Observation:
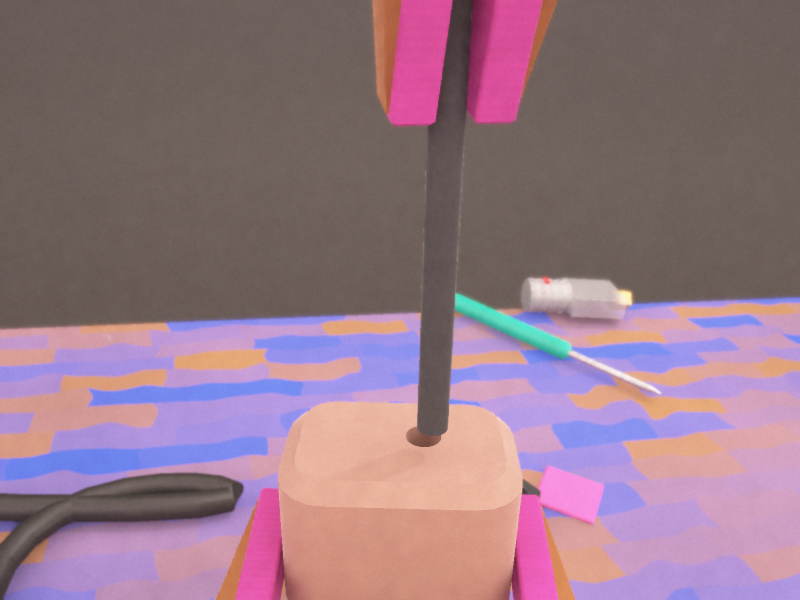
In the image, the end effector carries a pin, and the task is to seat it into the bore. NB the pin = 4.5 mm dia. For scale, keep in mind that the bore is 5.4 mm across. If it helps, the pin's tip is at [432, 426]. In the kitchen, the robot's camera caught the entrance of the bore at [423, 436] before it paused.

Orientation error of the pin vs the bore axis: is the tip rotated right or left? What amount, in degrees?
0°
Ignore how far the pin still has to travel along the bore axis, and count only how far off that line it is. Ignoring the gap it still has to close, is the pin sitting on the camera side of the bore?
Yes
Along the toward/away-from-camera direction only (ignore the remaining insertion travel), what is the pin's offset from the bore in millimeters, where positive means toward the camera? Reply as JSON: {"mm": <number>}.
{"mm": 3.1}
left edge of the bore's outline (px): [405, 435]
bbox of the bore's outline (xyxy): [405, 425, 441, 447]
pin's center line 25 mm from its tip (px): [439, 266]
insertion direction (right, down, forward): [-0.02, 0.91, 0.42]
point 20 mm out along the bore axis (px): [428, 317]
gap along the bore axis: 4.0 mm
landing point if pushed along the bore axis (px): [431, 449]
